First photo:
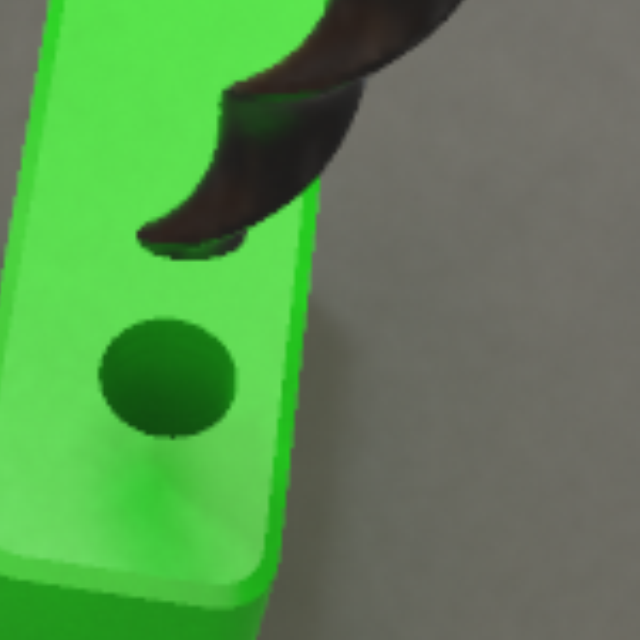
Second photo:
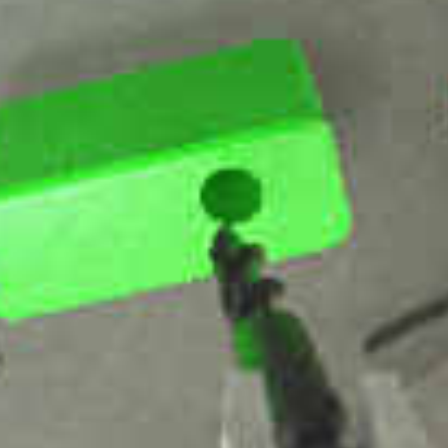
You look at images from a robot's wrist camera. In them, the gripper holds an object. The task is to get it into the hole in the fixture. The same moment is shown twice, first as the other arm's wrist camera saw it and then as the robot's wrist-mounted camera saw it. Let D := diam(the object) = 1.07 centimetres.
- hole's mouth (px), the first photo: (168, 377)
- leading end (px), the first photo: (191, 236)
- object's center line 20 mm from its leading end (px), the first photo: (272, 130)
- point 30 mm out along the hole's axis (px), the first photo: (200, 203)
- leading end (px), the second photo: (234, 248)
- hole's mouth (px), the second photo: (231, 196)
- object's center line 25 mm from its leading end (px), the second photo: (246, 278)
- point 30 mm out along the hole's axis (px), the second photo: (241, 262)
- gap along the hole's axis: 23.3 mm
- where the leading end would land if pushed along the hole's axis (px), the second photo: (227, 198)
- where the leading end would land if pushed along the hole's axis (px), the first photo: (166, 368)

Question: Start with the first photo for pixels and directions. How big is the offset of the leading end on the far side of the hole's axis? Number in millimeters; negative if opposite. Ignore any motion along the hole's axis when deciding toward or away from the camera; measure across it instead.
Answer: 0.9

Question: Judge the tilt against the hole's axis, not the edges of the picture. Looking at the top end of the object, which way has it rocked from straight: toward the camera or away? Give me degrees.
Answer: Toward the camera, 4°

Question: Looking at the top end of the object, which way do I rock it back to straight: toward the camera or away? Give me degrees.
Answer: Away from the camera, 4°

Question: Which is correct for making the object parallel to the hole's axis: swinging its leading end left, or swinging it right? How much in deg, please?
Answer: 14° right

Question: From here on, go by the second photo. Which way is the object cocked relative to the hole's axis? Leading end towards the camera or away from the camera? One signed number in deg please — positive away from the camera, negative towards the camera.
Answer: 15

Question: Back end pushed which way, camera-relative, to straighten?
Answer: Away from the camera.
